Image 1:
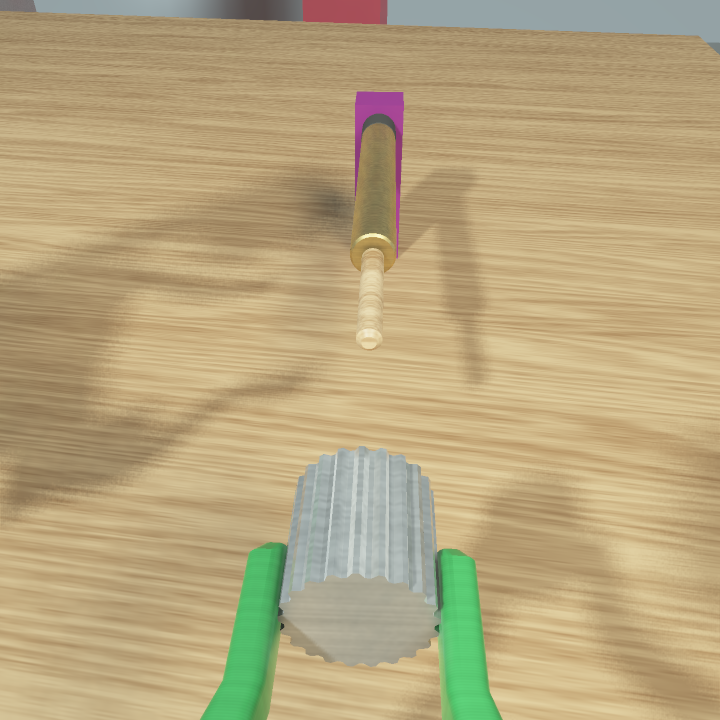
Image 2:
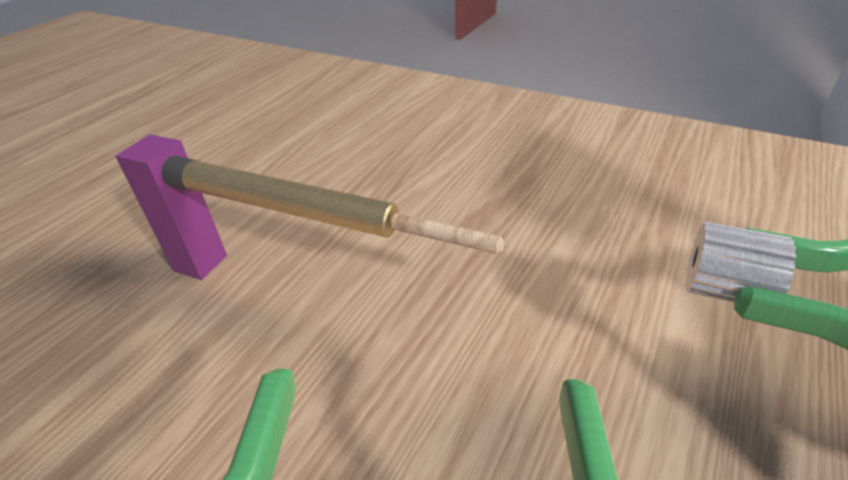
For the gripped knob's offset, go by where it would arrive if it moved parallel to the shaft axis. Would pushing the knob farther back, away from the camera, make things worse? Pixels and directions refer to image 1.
No

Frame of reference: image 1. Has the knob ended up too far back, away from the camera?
No
